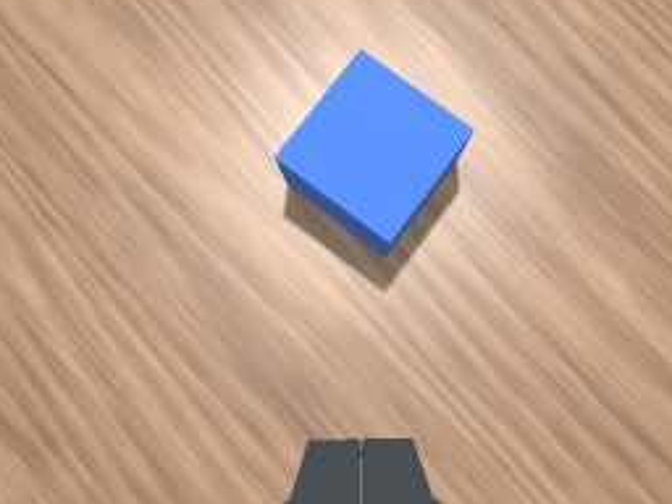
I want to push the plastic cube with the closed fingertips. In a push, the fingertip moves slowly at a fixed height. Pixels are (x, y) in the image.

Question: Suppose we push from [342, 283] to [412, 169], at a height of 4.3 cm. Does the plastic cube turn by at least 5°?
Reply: Yes.
